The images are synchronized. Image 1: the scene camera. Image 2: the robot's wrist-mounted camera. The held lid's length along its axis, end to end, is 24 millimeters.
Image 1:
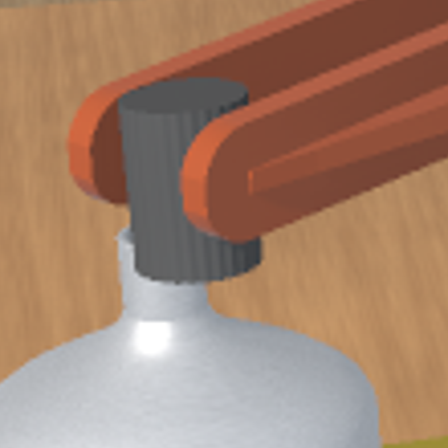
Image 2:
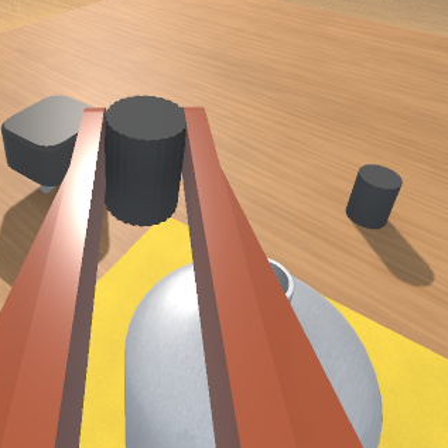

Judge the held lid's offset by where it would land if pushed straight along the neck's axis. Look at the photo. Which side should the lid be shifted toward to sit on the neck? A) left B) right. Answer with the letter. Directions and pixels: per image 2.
B
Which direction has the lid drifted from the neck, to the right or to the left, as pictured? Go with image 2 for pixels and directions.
It has drifted to the left.
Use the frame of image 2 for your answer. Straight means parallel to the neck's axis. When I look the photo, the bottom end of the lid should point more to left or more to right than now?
right
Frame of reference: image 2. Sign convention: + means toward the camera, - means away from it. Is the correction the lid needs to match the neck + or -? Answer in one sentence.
The correction is +.
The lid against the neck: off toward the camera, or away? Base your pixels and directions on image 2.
away
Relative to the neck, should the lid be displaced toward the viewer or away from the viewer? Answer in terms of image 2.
Toward the viewer
